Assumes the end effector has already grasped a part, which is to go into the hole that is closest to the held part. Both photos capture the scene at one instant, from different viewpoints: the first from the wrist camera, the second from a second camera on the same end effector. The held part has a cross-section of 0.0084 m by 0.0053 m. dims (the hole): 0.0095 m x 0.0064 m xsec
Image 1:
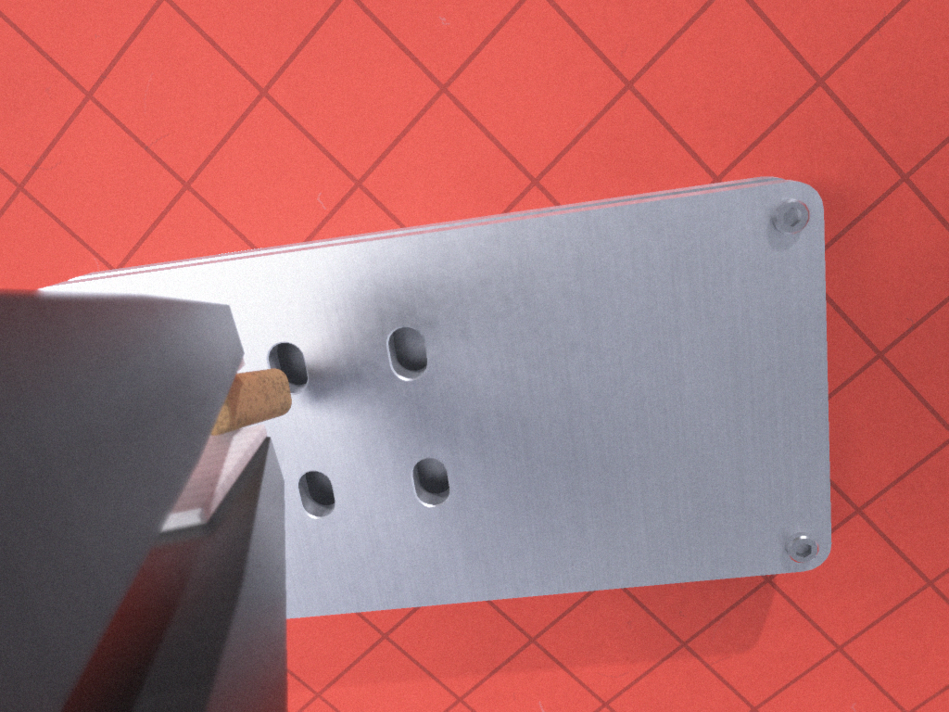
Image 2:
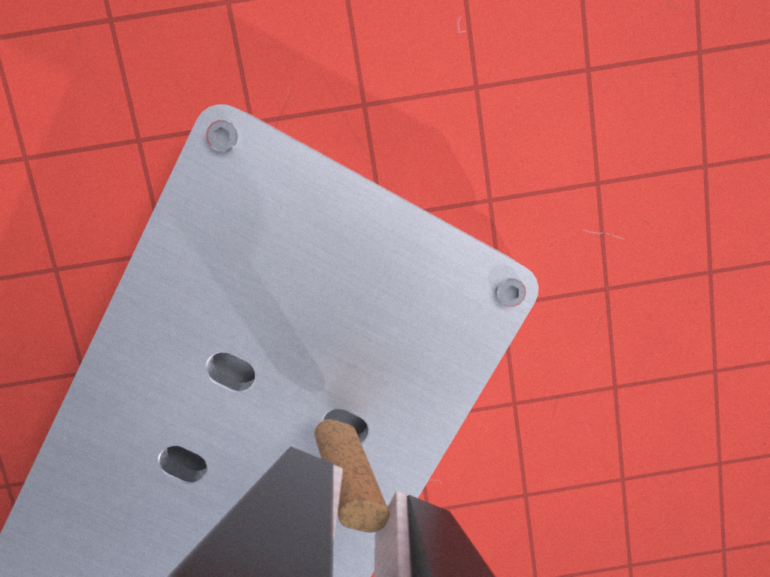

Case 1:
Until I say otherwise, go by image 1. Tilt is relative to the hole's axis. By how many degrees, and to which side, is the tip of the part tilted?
2° to the right
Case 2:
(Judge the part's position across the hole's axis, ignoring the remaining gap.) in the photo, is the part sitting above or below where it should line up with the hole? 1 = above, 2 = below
2
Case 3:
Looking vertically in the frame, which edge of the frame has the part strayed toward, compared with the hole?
The bottom edge
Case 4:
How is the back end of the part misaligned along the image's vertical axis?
Tilted up
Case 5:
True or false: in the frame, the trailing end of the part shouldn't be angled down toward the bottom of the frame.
False
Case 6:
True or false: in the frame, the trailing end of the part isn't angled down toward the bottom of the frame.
True
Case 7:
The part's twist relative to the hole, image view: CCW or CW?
CCW
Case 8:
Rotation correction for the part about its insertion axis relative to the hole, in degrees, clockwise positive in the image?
+4
